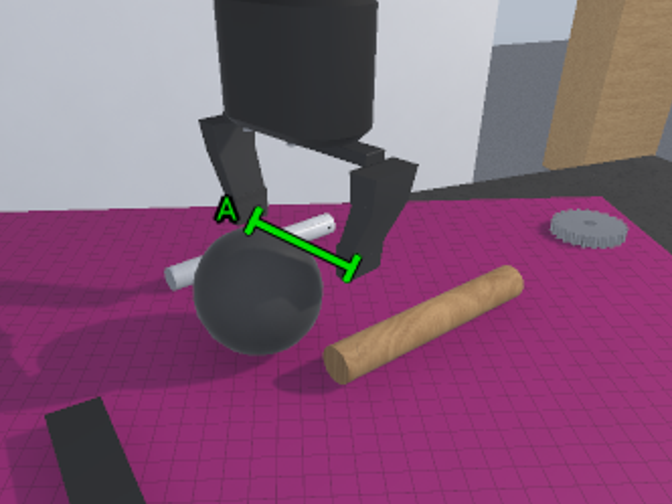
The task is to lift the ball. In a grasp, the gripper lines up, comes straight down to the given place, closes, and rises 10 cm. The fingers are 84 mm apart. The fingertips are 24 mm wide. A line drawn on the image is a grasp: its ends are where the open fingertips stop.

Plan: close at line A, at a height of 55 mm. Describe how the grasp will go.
It slips out of the fingers as they lift.
